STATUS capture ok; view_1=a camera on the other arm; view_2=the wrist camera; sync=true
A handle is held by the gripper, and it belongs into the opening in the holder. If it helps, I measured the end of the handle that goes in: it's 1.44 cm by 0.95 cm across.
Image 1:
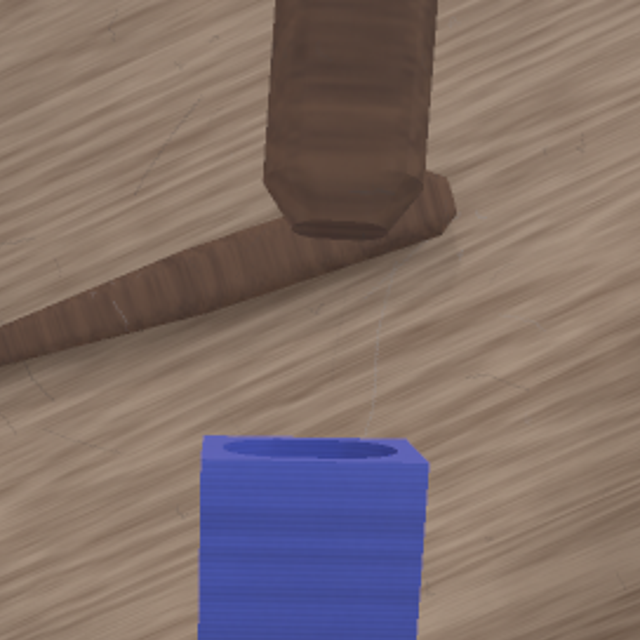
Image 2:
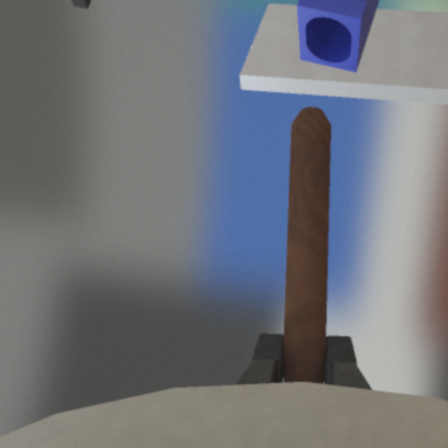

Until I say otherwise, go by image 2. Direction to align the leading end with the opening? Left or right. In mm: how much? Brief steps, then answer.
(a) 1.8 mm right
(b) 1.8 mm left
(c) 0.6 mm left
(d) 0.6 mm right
Leading end at x=311, y=115, opening at x=328, y=41
Gap along the axis ≈ 19.3 mm
Pushed straight in, it lands at x=334, y=47
Its miss has a component of 7.4 px right
Scale that way ≈ 4.07 px/mm
Offset = 7.4 / 4.07 = 1.8 mm
So: b
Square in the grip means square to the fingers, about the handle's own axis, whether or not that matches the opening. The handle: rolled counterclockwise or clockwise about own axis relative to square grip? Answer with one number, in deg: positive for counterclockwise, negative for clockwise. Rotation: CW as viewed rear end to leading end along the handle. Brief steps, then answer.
Across its leading end, its midline runs from x=299, y=115 to x=323, y=115
Square in the fingers, that would run from x=299, y=115 to x=323, y=115
So it's rolled about 0°
So: 0
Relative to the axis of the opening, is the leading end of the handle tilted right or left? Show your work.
Leading end at x=311, y=115
50 mm back along its center line: x=305, y=319
If it were straight, that would be at x=247, y=308
The difference has a component of 58.3 px right
At about 4.38 px/mm, that's 58.3 / 4.38 = 13.3 mm
Its rear end leans asin(13.3 / 50) = 15° that way, so its leading end points left
So: Left
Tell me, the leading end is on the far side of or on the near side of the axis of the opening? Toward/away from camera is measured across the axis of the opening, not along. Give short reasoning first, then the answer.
Image 2: leading end at x=311, y=115, opening at x=328, y=41
Image 1: leading end at x=339, y=230, opening at x=309, y=448
Let g be the gap along the axis, d the offset away from image 2's camera, and s the offset to the right in image 2
s ≈ 1.8 mm
In image 2 it looks 16.7 mm out along the axis: 0.82 g + 0.58 d = 16.7
In image 1 it looks 1.9 mm across the axis (right is positive): 0.99 d + 0.13 s = 1.9
Solving: g = 19.2 mm, d = 1.7 mm
So: Far side
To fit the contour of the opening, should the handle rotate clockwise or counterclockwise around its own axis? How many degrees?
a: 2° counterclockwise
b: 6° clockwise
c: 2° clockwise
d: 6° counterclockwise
a
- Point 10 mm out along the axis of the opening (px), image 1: x=314, y=338
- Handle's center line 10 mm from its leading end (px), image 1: x=347, y=116
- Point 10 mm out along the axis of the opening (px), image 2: x=316, y=76
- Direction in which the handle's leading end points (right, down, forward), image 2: [0.04, -0.99, 0.16]
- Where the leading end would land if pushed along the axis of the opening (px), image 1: x=329, y=446
